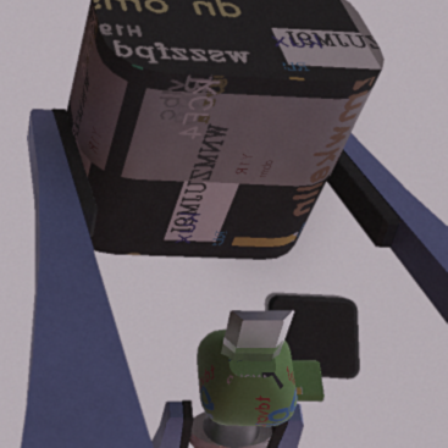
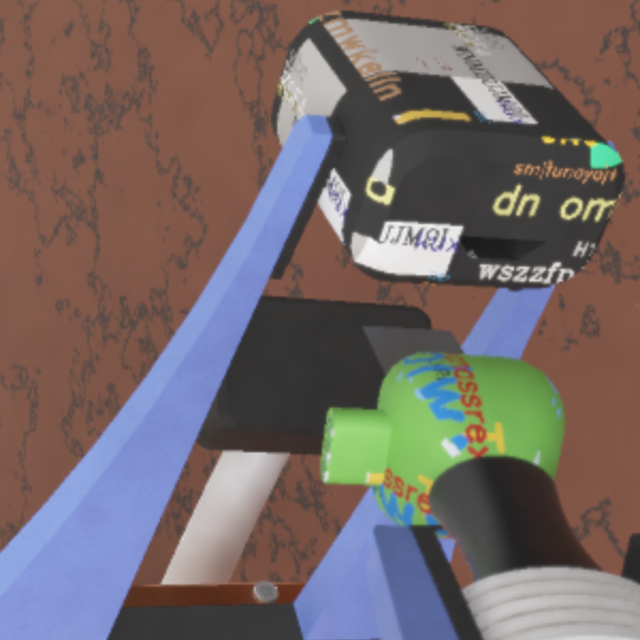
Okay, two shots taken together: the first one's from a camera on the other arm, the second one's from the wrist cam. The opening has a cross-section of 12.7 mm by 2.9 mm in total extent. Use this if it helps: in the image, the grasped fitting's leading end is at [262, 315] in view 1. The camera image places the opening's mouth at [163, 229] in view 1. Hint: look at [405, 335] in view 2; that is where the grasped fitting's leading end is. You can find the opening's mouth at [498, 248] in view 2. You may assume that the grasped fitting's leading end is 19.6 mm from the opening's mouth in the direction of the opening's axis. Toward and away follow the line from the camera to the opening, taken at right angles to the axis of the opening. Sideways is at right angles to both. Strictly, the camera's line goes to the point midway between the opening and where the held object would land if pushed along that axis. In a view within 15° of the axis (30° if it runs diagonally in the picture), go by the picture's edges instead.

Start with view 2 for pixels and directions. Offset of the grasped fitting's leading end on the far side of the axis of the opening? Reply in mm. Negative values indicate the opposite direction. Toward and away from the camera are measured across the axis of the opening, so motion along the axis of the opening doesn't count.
-15.0

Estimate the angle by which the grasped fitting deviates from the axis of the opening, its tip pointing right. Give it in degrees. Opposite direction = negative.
0.5

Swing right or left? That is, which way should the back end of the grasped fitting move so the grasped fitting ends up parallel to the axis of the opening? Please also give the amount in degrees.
0.5° right

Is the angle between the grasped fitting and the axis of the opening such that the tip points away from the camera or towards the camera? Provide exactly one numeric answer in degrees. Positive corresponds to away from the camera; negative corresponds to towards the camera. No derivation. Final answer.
18.2

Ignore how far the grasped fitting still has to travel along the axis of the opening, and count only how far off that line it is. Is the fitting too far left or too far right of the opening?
left

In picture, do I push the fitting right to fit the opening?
Yes

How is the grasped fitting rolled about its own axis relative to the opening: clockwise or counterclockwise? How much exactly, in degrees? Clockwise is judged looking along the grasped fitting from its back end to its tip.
5.9° counterclockwise

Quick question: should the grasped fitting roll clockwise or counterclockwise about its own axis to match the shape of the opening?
Clockwise

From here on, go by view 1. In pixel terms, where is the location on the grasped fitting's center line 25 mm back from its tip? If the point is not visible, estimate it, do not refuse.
[247, 370]

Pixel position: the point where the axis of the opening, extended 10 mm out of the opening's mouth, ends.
[148, 272]

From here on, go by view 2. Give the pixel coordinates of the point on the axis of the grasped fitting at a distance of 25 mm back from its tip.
[456, 429]

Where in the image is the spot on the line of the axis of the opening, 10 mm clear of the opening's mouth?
[532, 293]

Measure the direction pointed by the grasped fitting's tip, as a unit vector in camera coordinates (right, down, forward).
[-0.07, -0.45, 0.89]

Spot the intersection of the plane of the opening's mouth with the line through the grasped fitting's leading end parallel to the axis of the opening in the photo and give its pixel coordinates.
[345, 241]

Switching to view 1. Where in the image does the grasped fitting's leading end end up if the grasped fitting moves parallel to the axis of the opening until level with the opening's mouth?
[302, 235]
